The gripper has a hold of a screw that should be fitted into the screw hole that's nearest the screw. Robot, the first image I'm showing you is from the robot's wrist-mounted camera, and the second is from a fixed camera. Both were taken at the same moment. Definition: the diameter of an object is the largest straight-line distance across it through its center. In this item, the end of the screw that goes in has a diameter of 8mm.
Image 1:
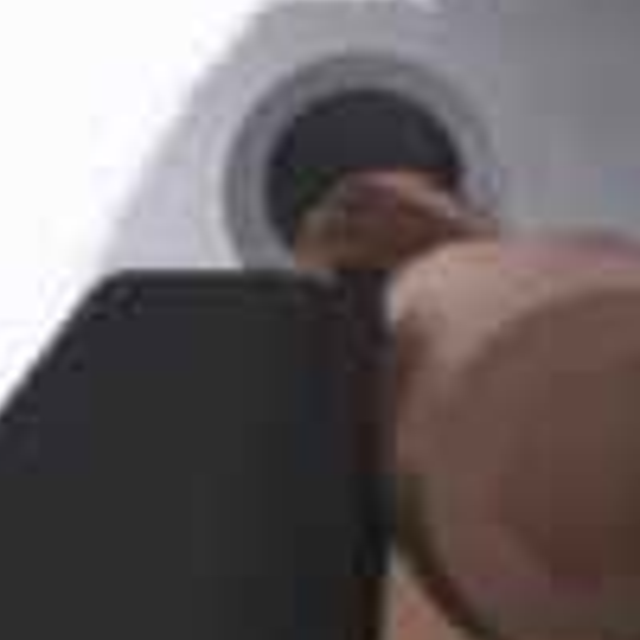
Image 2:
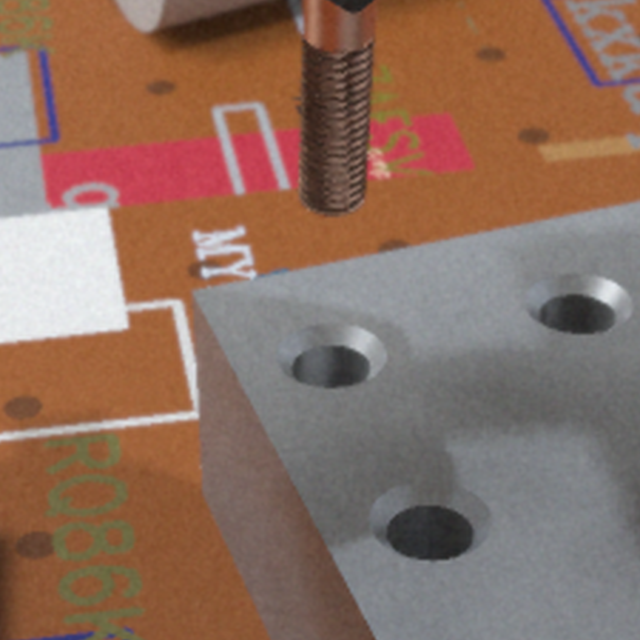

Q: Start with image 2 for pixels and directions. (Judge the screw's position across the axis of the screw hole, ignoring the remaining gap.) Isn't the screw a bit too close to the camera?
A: Yes

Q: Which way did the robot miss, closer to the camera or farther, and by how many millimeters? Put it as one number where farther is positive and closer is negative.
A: -1.2 mm

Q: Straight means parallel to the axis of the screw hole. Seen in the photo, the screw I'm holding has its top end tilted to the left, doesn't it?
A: No

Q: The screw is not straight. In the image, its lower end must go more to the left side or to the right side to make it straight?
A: right

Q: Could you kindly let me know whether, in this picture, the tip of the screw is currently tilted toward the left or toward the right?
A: The tip is tilted toward the left.

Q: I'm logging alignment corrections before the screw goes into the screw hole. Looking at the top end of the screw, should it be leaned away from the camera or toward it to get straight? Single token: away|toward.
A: away

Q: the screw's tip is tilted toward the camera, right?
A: no
